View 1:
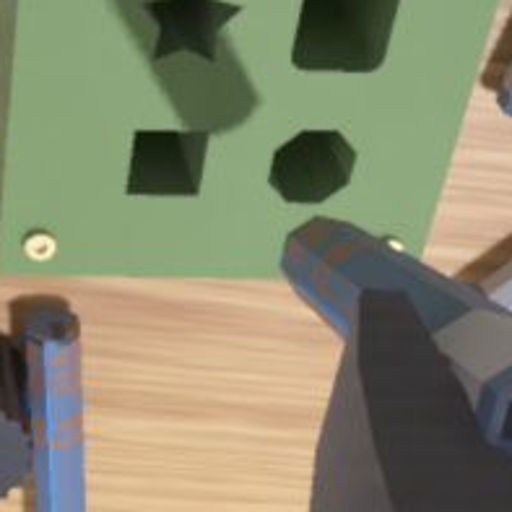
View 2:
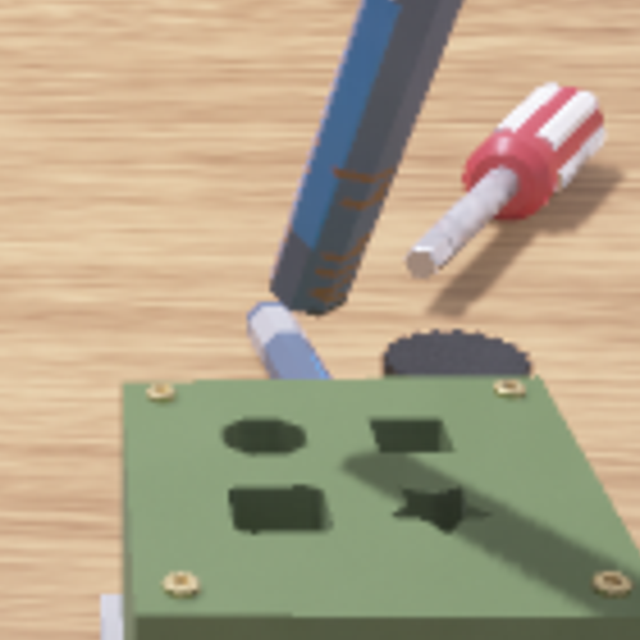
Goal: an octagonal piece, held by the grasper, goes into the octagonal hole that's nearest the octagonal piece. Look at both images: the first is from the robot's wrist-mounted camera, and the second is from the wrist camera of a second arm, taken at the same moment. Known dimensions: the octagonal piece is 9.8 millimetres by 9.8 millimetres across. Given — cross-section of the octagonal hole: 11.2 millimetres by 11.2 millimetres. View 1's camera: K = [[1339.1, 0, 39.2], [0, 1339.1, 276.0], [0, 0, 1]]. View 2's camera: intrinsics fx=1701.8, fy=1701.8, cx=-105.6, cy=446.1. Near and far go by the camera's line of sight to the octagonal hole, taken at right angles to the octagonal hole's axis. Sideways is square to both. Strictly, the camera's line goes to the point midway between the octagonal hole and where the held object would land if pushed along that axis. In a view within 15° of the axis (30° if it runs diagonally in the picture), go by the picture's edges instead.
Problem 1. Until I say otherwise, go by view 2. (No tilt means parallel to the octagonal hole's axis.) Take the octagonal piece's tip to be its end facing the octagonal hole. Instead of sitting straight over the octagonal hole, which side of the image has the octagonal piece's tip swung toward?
Left

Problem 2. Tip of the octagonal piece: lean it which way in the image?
Right

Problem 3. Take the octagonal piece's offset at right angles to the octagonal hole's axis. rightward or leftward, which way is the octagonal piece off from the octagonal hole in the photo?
rightward

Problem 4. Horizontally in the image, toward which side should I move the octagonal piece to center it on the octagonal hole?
The left.

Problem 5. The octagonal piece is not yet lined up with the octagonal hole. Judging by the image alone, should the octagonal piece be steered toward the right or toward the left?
Toward the left

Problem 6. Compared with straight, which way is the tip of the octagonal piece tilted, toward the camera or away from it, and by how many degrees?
Away from the camera, 25°
